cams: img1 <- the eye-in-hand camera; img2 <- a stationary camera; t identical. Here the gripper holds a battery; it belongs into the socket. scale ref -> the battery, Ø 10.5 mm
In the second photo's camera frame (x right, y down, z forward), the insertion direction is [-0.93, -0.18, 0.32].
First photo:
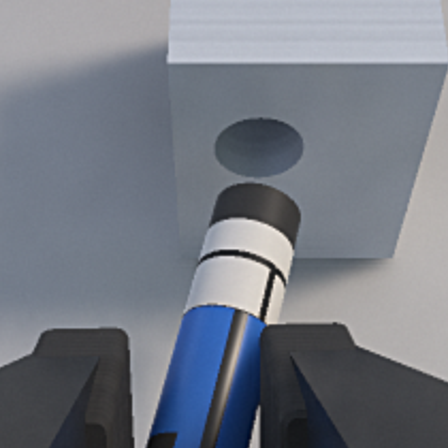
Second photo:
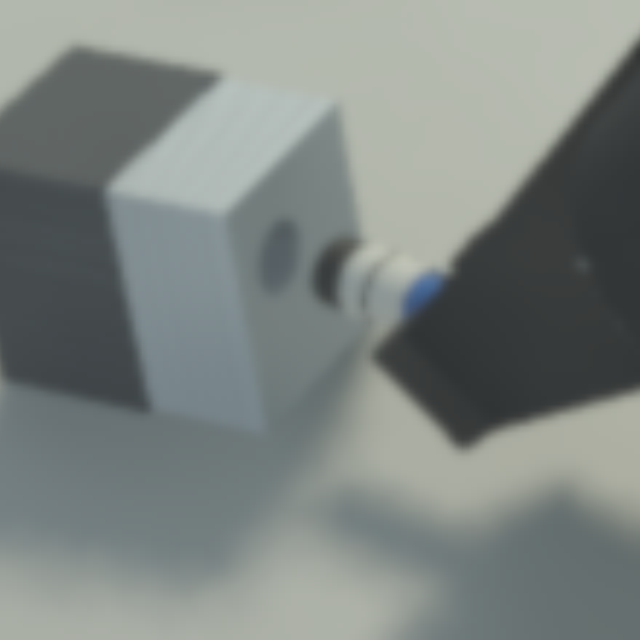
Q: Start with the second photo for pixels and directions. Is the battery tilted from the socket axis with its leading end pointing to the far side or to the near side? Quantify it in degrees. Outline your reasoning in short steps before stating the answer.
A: If it were straight, the battery would be seen about 61° from end-on
It's seen about 51° from end-on
Its rear end leans 61 - 51 = 10° to the near side, so its leading end points to the far side
Answer: 10° to the far side
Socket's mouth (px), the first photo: (258, 149)
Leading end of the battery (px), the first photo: (258, 209)
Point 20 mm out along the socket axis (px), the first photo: (261, 284)
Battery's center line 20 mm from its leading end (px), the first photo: (222, 350)
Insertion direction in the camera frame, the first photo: [0.01, -0.88, 0.47]
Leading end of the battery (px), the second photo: (335, 269)
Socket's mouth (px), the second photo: (279, 257)
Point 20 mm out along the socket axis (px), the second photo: (400, 282)
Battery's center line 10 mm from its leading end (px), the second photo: (387, 289)
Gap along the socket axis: 9.3 mm
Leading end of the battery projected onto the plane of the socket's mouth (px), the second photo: (279, 257)
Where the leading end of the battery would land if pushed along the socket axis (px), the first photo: (257, 149)
